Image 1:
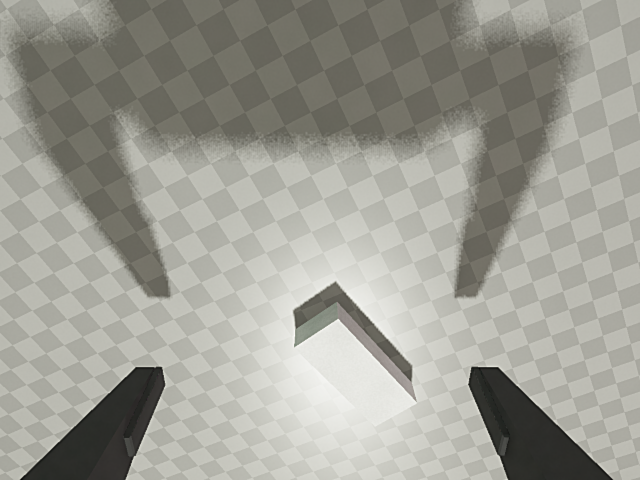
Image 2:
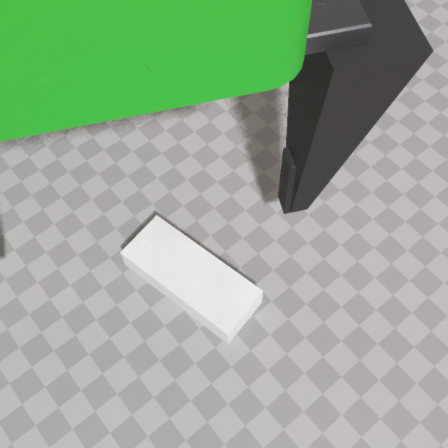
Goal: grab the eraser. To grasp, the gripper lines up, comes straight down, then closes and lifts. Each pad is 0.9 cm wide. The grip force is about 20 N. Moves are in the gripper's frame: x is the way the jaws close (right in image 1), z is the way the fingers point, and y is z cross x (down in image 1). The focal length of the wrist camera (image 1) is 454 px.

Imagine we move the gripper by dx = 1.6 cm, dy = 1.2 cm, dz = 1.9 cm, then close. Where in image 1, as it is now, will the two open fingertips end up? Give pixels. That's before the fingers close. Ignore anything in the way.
(222, 366) and (490, 366)

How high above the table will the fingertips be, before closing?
0.6 cm

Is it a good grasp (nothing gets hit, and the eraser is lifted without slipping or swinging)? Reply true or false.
true
